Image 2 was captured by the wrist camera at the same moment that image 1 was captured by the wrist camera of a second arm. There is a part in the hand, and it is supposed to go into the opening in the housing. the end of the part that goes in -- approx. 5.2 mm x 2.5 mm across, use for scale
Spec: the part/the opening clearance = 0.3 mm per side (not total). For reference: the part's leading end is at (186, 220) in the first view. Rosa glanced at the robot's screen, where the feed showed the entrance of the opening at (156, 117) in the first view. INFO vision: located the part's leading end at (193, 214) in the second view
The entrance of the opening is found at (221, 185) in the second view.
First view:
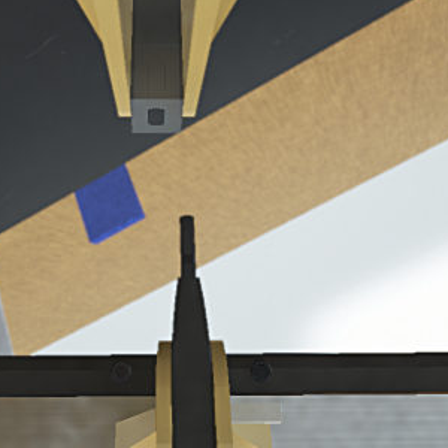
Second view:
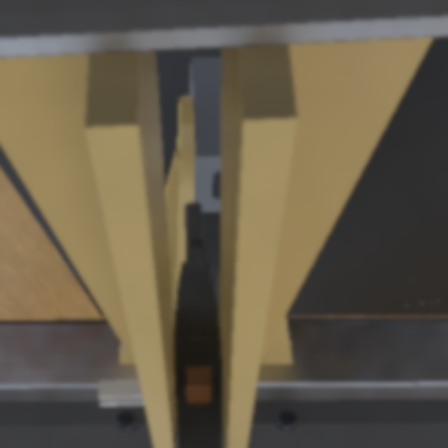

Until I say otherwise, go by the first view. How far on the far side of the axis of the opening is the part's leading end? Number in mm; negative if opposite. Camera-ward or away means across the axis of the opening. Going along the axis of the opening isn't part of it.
9.0
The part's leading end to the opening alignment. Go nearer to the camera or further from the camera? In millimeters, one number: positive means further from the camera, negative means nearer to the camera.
-9.0
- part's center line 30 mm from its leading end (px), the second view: (199, 400)
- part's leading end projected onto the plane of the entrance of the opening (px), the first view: (184, 140)
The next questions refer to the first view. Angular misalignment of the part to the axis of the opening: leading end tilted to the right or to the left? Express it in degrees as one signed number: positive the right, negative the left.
0
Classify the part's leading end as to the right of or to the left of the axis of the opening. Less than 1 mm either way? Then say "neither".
right
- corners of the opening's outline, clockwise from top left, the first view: (147, 108), (165, 108), (165, 125), (148, 125)
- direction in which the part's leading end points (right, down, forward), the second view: [-0.01, -0.88, 0.47]
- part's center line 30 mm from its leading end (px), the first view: (193, 426)
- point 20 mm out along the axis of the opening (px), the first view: (156, 231)
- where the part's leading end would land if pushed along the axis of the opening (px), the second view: (191, 140)
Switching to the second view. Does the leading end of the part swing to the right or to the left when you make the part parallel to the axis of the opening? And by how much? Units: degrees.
0°
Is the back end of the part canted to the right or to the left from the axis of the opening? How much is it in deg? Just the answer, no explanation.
0°
